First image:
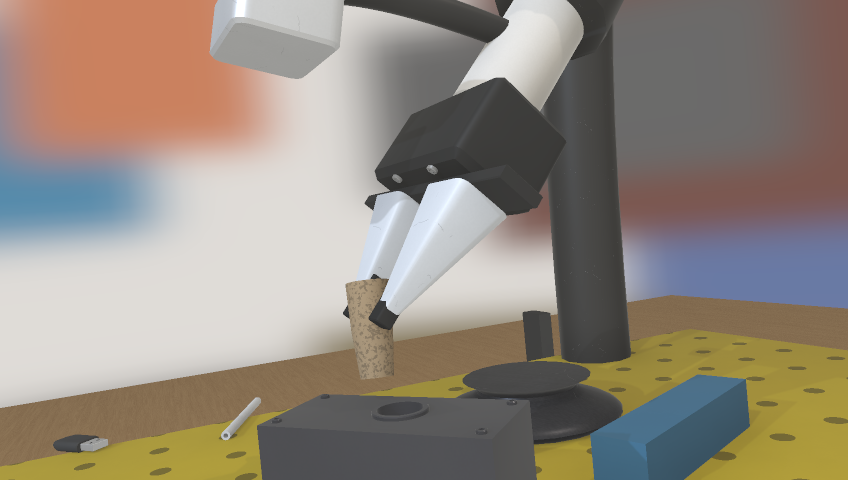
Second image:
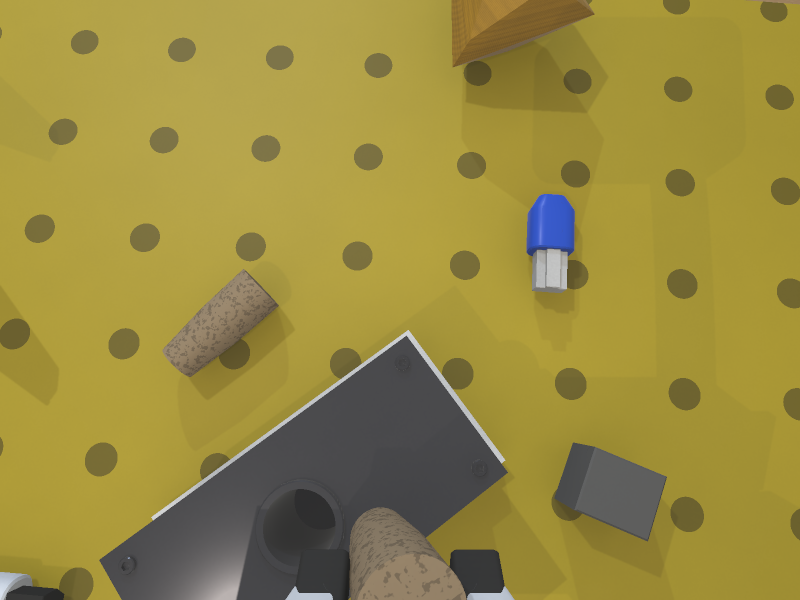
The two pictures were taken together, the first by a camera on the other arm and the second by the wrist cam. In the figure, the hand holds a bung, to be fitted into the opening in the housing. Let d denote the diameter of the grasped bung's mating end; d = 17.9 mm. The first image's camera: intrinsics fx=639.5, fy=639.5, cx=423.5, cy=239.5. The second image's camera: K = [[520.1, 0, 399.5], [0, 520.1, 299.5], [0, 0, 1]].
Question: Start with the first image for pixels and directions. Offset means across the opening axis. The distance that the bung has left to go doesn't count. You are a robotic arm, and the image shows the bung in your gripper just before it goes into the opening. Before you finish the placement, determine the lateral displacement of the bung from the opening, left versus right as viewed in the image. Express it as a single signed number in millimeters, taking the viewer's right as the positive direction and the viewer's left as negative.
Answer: -8.0 mm
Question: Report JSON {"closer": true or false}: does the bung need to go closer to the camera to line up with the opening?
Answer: {"closer": true}
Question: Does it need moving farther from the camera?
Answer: No.
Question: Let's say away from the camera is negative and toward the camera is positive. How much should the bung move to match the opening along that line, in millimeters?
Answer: +19.5 mm
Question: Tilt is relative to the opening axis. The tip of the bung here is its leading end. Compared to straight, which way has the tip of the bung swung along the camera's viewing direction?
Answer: Toward the camera
